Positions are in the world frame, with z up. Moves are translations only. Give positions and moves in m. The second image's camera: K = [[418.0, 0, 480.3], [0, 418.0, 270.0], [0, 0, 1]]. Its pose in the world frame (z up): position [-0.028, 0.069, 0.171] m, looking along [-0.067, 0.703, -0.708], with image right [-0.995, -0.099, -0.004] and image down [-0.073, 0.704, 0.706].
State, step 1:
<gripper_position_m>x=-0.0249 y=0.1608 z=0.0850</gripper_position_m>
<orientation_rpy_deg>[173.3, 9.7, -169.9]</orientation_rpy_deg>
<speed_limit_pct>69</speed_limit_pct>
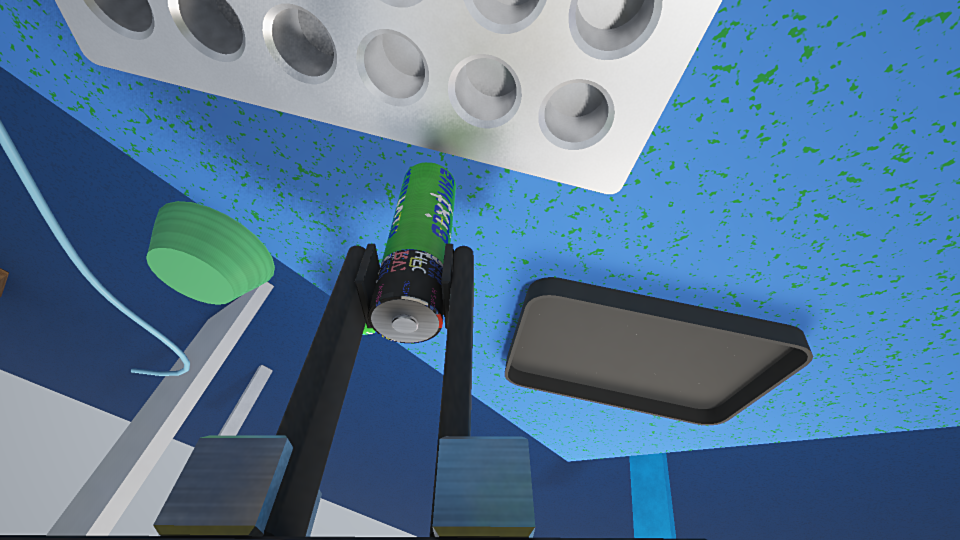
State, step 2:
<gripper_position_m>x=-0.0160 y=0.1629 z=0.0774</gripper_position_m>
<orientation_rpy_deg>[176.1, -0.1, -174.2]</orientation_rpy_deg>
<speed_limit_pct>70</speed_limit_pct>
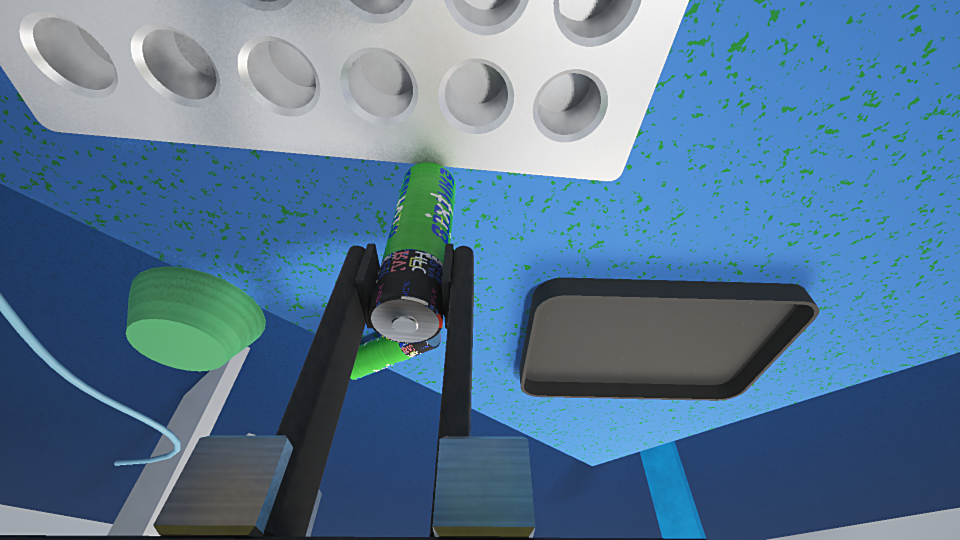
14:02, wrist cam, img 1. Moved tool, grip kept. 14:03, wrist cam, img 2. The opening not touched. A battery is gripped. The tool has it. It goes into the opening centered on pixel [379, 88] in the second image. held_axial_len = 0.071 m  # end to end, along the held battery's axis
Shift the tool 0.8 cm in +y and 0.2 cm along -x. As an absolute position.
x=-0.0180 y=0.1709 z=0.0774
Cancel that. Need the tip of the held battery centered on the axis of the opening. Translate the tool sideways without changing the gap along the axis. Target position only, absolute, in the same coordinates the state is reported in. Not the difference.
x=0.0014 y=0.1266 z=0.0774
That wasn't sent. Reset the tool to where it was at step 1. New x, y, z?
x=-0.0249 y=0.1608 z=0.0850
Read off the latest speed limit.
70%
